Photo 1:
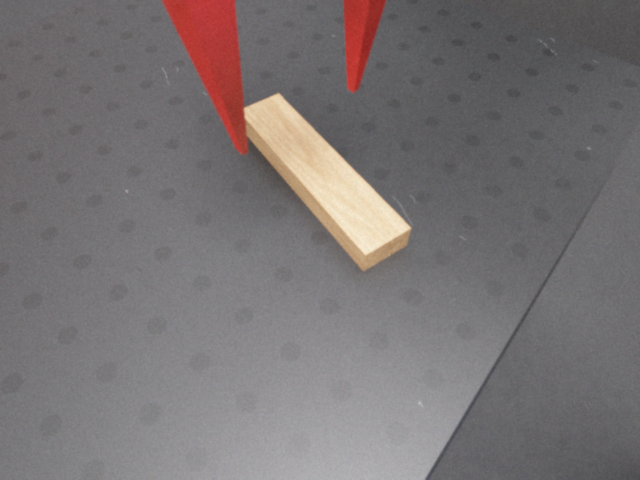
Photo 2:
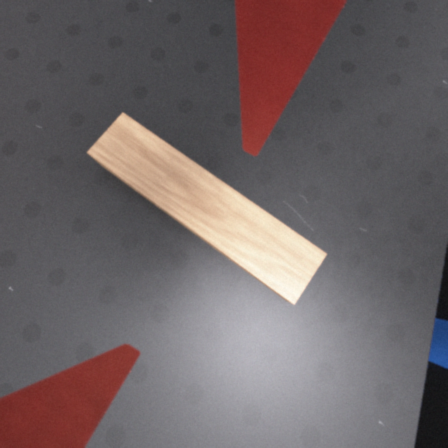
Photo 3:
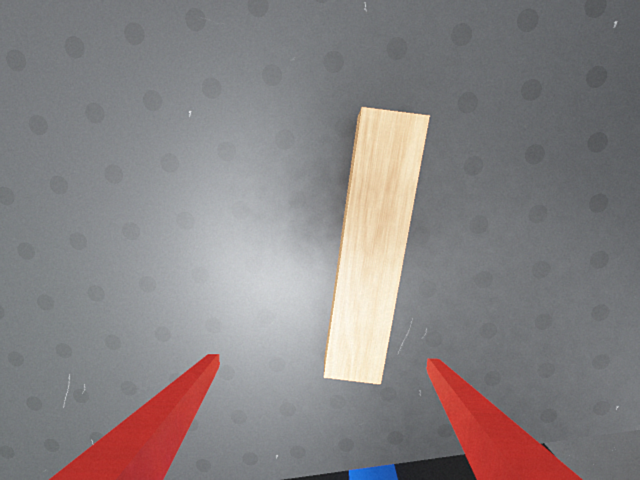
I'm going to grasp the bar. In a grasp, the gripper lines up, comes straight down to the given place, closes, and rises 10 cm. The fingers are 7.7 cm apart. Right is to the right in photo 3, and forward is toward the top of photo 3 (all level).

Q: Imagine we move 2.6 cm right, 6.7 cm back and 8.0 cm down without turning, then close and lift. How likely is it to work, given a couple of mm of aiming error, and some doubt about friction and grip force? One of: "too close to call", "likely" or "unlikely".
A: unlikely

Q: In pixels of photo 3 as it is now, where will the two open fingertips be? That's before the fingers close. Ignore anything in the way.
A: (305, 378) and (417, 381)
